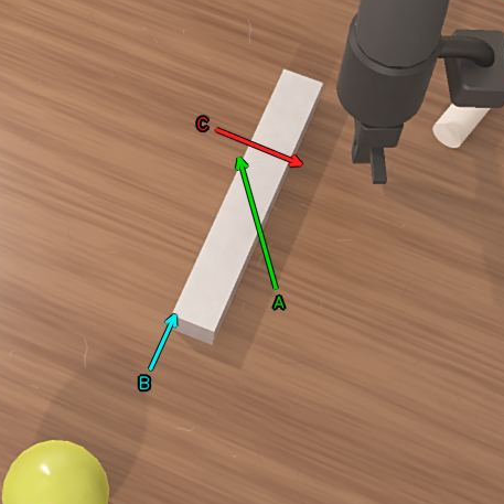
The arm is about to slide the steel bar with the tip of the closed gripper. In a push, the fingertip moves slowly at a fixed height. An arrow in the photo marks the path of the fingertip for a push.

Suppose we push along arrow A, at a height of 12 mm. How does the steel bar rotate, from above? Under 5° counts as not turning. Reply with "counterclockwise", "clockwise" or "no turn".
no turn
